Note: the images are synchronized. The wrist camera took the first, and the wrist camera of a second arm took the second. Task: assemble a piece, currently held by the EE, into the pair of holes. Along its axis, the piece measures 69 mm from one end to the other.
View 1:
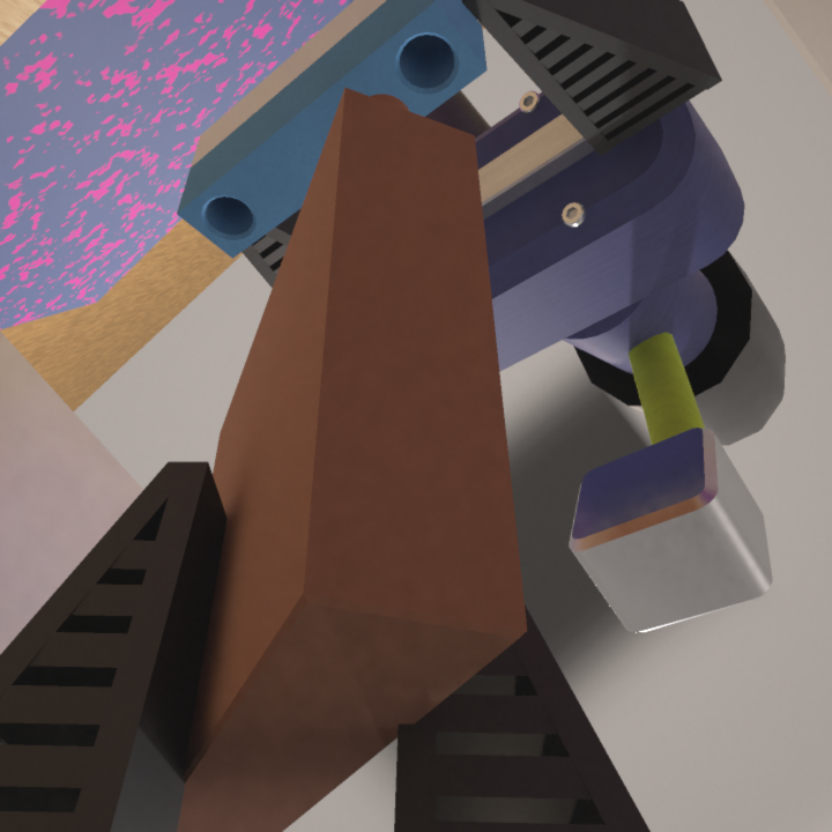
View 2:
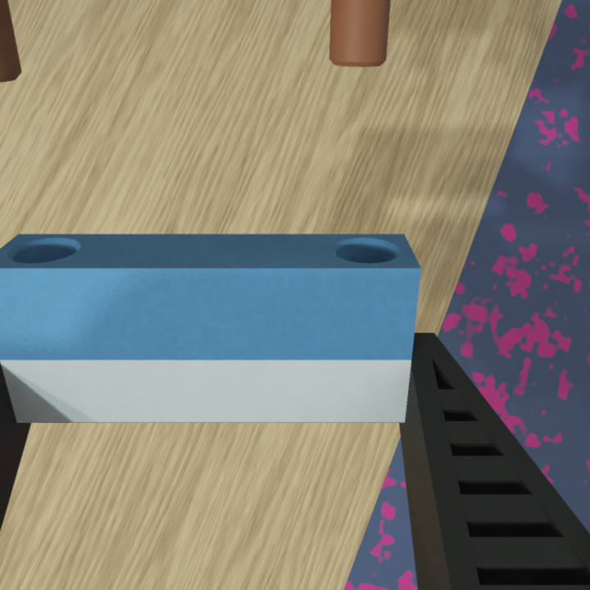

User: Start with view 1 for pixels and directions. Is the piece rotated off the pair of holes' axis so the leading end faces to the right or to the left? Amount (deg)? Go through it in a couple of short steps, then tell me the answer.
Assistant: Leading end at (328, 248)
50 mm back along its center line: (301, 567)
If it were straight, that would be at (295, 567)
The difference has a component of 5.9 px to the right
At about 9.96 px/mm, that's 5.9 / 9.96 = 0.6 mm
Its back end leans asin(0.6 / 50) = 1° that way, so its leading end points to the left
Final answer: 1° left
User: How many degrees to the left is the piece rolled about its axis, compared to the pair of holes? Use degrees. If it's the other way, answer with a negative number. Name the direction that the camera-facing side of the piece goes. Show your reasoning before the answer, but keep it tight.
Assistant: Across its leading end, its midline runs from (305, 241) to (352, 256)
Matched to the pair of holes, that would run from (311, 233) to (345, 263)
So it's rolled about 29° to the left
Final answer: 29
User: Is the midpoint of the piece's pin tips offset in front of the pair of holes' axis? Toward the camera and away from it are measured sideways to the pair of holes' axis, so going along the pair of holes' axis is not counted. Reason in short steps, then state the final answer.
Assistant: View 1: leading end at (328, 248), pair of holes at (319, 147)
View 2: leading end at (197, 71), pair of holes at (205, 249)
Let g be the gap along the axis, d the offset away from view 1's camera, and s the offset to the right in view 1
s ≈ 3.1 mm
In view 1 it looks 13.1 mm out along the axis: 0.54 g + 0.84 d - 0.02 s = 13.1
In view 2 it looks 19.8 mm out along the axis: 0.93 g - 0.19 d - 0.31 s = 19.8
Solving: g = 22.6 mm, d = 1.2 mm
Final answer: no
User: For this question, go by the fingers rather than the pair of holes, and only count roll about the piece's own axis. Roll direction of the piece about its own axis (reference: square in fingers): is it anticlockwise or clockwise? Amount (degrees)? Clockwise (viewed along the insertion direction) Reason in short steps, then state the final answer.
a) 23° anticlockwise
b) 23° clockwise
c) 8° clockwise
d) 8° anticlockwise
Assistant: Across its leading end, its midline runs from (305, 241) to (352, 256)
Square in the fingers, that would run from (304, 249) to (353, 248)
So it's rolled about 23° clockwise
Final answer: b
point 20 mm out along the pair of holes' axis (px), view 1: (309, 227)
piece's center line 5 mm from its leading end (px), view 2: (193, 21)
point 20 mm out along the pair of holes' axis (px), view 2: (193, 91)
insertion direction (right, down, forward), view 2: [0.00, 0.90, 0.44]
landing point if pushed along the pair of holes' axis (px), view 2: (210, 258)
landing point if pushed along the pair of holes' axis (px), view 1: (338, 157)
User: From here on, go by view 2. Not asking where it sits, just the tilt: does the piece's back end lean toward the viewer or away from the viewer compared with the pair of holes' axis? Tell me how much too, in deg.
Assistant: 1° toward
